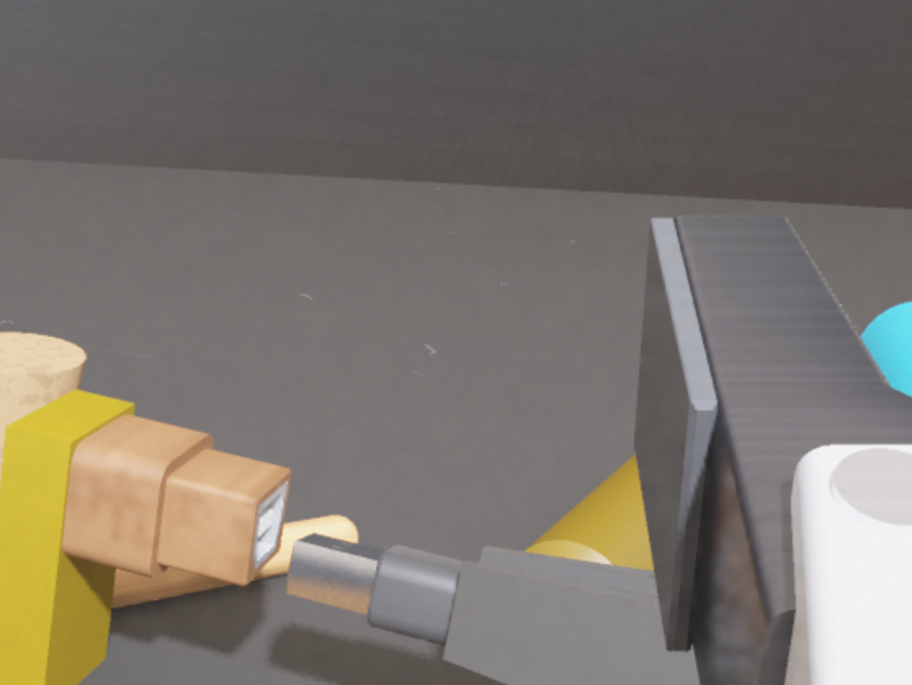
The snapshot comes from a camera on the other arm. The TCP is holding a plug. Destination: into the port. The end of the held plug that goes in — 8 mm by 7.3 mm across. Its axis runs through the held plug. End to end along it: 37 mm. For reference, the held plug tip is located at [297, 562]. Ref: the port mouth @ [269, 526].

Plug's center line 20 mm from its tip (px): [438, 599]
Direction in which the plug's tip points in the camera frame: [-0.96, -0.18, 0.22]
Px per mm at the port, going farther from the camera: 2.1
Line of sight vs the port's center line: 73°
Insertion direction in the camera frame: [-0.96, -0.18, 0.22]

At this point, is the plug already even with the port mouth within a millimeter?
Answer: No
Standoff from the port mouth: 6.0 mm

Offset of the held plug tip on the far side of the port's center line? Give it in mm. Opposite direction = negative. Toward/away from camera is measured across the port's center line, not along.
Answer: -2.6

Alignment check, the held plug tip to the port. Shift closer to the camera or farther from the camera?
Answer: Farther

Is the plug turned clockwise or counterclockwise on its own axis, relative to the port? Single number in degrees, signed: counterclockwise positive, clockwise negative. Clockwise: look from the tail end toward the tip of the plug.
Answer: -13
